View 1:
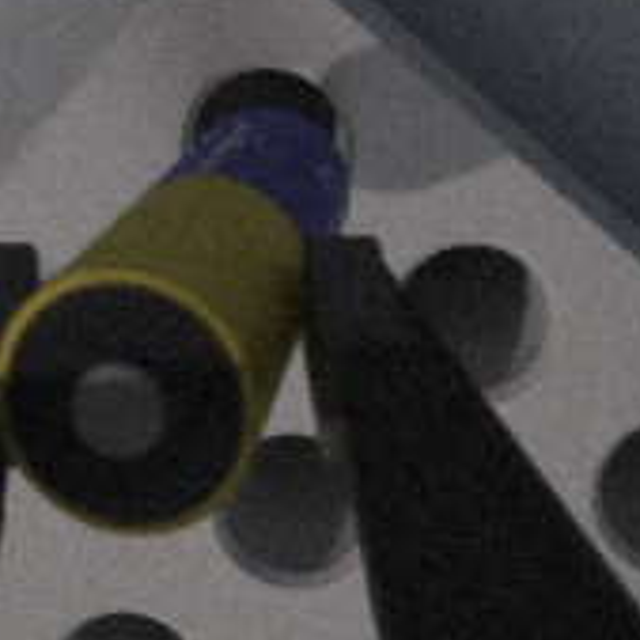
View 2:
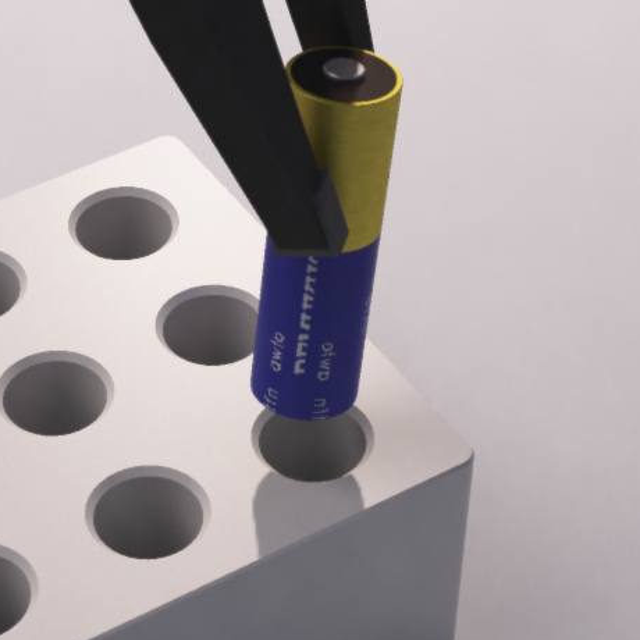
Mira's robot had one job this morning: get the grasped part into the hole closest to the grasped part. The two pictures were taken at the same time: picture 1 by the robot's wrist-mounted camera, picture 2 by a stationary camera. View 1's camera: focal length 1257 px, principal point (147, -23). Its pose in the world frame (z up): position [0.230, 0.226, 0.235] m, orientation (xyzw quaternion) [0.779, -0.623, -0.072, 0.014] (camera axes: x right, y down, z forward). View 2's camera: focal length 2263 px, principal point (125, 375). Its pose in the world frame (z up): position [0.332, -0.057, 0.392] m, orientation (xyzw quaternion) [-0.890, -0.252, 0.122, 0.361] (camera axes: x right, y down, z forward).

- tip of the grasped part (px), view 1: (269, 186)
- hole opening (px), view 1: (267, 145)
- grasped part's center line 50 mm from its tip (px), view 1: (181, 316)
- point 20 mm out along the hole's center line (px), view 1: (267, 185)
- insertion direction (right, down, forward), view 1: [0.09, -0.11, 0.99]
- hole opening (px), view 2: (312, 436)
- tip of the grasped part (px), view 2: (303, 388)
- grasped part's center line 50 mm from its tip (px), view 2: (331, 170)
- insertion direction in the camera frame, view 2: [0.03, 0.70, 0.71]
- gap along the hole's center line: 13.3 mm
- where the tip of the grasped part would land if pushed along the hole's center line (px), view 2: (302, 435)
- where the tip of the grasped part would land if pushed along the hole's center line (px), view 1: (269, 160)

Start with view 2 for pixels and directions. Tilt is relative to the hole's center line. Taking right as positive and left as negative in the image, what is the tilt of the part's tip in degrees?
-4°

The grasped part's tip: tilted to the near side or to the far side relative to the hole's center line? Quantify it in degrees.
near side, 8 degrees

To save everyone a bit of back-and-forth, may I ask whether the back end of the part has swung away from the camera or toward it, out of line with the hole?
Away
